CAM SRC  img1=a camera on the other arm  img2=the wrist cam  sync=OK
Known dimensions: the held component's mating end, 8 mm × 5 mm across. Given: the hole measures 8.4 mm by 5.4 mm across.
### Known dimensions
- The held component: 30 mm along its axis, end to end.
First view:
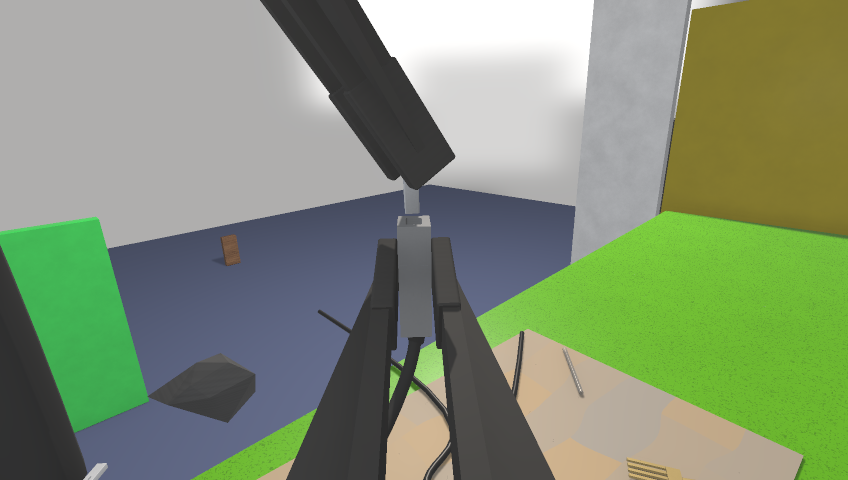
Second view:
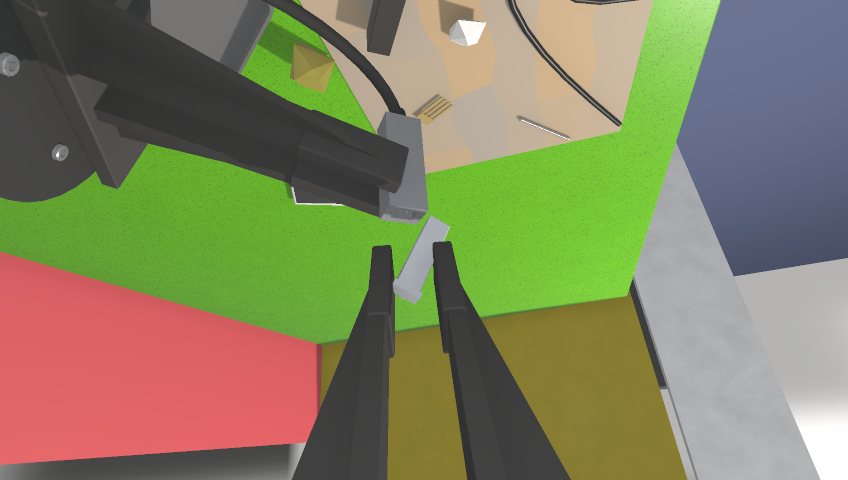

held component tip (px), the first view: [411, 206]
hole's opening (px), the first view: [413, 221]
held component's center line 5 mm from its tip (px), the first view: [411, 195]
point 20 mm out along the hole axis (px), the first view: [412, 159]
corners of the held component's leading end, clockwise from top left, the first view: [404, 199], [417, 199], [419, 213], [405, 214]
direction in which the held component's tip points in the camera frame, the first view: [0.00, 0.70, 0.72]
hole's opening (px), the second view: [403, 215]
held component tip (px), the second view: [438, 223]
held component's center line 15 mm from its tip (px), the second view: [422, 256]
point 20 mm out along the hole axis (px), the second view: [406, 270]
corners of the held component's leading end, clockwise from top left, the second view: [430, 214], [450, 226], [445, 232], [425, 221]
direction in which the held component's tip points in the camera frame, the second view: [0.37, -0.75, 0.55]
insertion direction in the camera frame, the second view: [-0.07, -0.90, 0.42]
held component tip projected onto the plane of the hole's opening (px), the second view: [437, 218]
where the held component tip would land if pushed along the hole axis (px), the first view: [411, 212]
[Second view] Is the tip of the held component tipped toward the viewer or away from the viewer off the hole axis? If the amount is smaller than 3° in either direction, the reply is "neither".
away
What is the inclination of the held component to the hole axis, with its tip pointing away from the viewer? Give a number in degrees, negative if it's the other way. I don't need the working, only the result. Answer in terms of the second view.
12.8
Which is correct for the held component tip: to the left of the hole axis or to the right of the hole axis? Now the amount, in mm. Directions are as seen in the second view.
11.5 mm right
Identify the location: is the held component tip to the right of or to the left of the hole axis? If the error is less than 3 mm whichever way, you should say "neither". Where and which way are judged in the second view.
right
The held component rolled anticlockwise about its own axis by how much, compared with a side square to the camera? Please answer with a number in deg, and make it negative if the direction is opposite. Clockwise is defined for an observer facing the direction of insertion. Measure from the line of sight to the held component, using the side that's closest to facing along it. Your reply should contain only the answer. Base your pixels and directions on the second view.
-7.0
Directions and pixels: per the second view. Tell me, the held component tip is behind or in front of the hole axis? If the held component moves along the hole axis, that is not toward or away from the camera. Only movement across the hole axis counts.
behind
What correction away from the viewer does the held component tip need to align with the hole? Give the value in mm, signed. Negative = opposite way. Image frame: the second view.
-4.5
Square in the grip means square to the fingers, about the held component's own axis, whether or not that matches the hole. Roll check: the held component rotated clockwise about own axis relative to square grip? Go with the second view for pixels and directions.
yes
